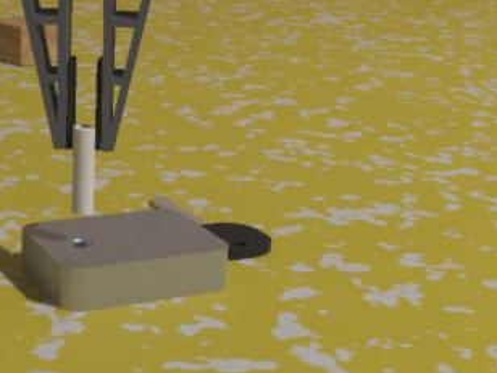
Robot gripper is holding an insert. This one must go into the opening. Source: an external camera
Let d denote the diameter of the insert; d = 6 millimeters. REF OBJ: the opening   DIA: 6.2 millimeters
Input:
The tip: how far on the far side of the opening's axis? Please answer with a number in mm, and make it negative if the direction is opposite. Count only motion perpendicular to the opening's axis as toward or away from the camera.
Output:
0.1
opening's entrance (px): (81, 243)
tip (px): (82, 211)
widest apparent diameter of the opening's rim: 23 px
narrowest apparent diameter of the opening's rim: 8 px
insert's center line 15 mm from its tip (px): (83, 158)
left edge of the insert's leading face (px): (71, 211)
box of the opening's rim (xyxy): [70, 240, 93, 247]
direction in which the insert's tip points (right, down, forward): [-0.03, 0.96, 0.28]
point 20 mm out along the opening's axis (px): (83, 174)
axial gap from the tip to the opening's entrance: 9.4 mm
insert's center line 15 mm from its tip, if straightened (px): (83, 158)
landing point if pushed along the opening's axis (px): (81, 243)
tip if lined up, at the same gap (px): (82, 211)
